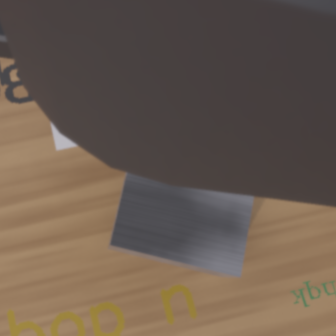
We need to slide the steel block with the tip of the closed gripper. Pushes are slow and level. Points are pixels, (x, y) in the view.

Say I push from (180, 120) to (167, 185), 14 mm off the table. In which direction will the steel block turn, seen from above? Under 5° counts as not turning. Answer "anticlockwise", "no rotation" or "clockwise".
anticlockwise
